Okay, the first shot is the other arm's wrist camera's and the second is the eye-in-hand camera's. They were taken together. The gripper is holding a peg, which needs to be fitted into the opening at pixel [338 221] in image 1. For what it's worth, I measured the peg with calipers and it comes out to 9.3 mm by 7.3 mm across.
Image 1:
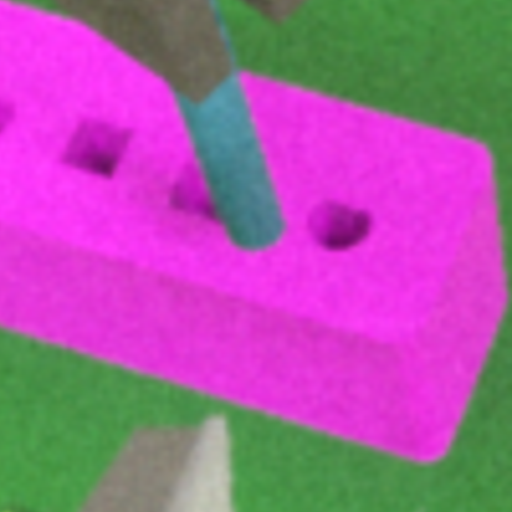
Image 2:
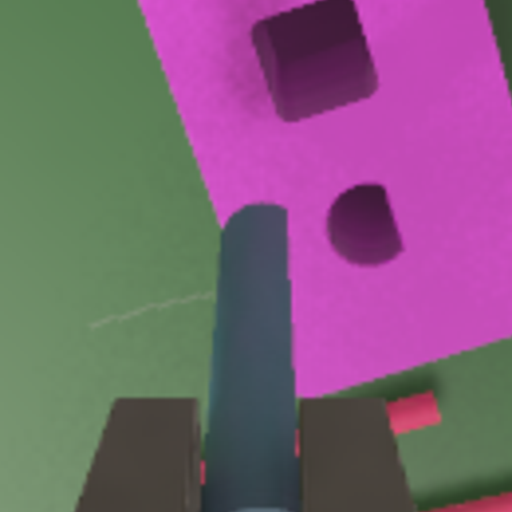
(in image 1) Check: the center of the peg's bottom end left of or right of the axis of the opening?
left
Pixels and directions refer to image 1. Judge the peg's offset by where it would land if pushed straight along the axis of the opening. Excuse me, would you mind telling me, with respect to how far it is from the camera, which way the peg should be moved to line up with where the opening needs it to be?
Farther from the camera
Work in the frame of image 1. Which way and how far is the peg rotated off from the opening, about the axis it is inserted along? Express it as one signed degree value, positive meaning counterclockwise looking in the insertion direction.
-19°
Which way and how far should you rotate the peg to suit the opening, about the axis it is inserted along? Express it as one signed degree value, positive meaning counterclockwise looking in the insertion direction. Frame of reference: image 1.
+19°
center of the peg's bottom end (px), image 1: (255, 223)
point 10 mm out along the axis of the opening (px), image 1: (330, 190)
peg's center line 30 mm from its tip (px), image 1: (219, 119)
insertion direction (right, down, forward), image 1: [0.00, 0.47, 0.88]
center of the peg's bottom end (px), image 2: (262, 243)
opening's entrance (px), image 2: (369, 225)
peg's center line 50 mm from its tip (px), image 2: (262, 428)
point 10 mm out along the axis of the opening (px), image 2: (374, 251)
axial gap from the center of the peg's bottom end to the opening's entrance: 15.3 mm
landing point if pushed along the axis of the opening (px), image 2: (262, 203)
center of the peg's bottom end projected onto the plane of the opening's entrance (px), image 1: (271, 270)
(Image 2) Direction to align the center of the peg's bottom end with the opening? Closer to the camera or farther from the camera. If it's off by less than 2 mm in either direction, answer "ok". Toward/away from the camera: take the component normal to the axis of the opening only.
farther
